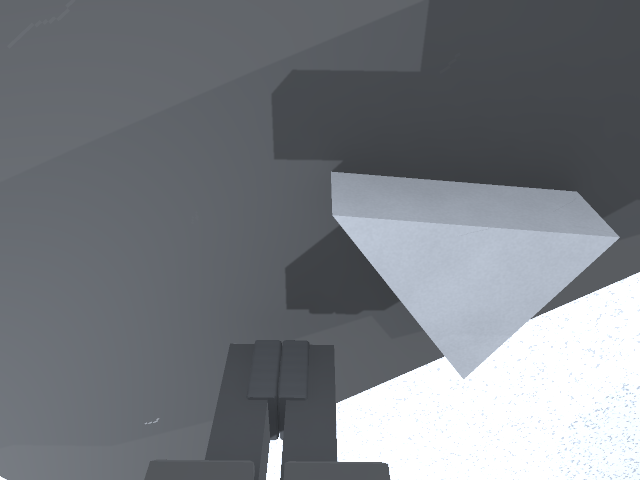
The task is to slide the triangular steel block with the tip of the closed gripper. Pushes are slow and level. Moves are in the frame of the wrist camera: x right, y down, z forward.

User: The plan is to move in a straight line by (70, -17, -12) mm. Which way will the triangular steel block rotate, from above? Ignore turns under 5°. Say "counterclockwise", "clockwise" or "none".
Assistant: counterclockwise

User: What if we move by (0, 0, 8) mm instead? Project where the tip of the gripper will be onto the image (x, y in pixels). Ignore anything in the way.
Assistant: (284, 355)

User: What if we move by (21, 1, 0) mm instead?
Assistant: (353, 364)

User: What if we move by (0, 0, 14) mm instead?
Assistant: (286, 351)

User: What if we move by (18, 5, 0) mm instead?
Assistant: (342, 377)

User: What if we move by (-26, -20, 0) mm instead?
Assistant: (196, 295)
